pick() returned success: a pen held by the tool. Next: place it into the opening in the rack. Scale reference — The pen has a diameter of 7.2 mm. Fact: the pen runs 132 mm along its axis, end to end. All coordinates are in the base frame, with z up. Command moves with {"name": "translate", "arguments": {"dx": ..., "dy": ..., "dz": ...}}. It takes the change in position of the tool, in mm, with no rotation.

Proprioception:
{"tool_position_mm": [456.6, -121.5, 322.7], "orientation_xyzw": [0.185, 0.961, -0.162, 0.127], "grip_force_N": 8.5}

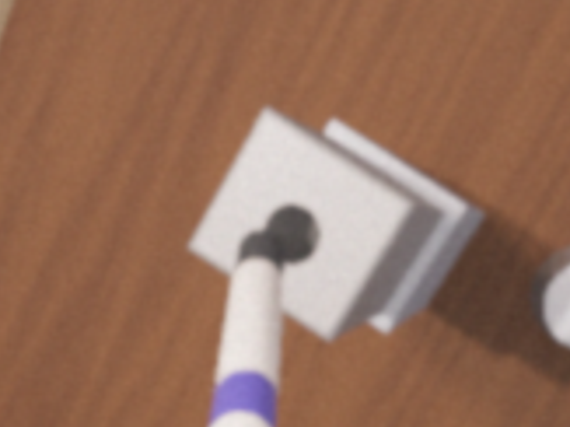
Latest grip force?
8.5 N
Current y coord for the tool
-121.5 mm
